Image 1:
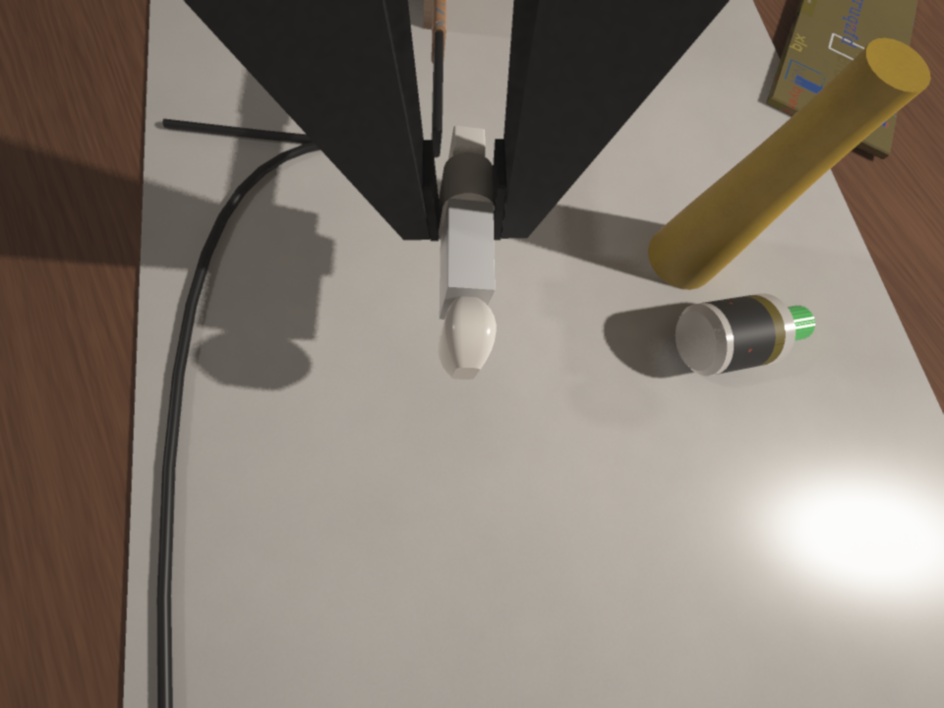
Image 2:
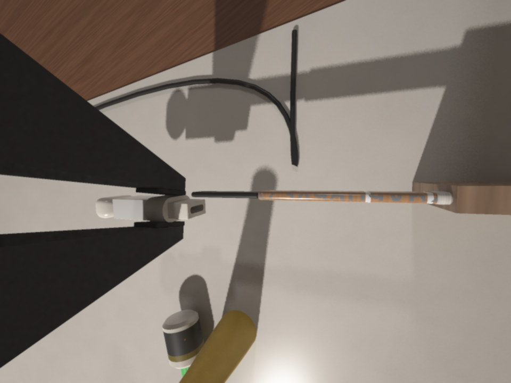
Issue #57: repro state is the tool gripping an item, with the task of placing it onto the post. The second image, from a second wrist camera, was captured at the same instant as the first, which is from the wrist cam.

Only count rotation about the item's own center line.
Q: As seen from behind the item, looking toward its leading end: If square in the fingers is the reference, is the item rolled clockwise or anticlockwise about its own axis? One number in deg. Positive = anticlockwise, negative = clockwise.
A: -9

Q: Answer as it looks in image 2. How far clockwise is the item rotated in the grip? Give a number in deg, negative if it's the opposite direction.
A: -9

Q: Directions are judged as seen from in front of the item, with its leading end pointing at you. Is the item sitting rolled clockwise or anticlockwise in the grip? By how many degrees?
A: anticlockwise, 9°
